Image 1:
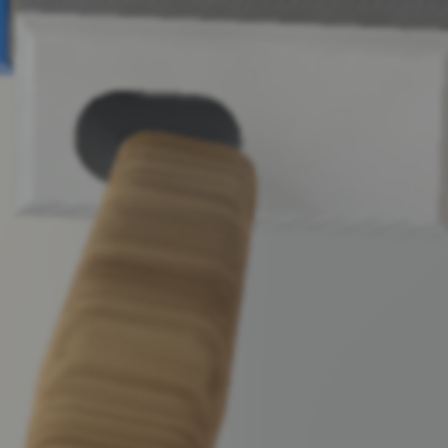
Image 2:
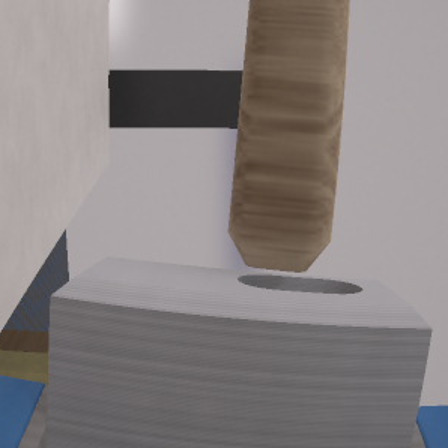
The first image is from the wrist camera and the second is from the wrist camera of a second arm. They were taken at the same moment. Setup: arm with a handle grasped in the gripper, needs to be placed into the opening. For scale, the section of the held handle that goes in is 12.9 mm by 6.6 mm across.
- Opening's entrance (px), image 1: [157, 140]
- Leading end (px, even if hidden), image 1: [190, 163]
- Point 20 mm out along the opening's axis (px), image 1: [140, 201]
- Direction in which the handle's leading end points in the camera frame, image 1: [0.16, -0.10, 0.98]
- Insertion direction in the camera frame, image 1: [0.16, -0.11, 0.98]
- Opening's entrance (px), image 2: [300, 284]
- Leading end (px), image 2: [275, 267]
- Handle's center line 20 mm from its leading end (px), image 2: [291, 108]
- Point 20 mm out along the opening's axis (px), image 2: [315, 121]
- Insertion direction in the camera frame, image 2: [-0.09, 1.00, -0.04]
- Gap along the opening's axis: 2 mm
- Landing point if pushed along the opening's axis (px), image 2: [274, 279]
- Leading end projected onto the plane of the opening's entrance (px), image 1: [191, 158]
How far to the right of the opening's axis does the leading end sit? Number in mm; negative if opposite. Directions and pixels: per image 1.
+3
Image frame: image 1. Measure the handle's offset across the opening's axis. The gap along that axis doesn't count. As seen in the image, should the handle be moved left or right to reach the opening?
Left
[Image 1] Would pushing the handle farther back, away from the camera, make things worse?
Yes
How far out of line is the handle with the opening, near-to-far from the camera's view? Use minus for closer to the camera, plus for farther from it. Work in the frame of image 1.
+1 mm
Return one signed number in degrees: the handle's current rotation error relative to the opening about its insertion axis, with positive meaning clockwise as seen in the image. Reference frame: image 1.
8
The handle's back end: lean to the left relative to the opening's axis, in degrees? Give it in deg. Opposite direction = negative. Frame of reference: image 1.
0
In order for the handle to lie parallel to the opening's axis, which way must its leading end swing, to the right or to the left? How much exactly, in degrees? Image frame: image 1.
0°
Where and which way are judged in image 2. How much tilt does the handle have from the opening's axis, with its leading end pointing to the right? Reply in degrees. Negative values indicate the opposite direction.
0
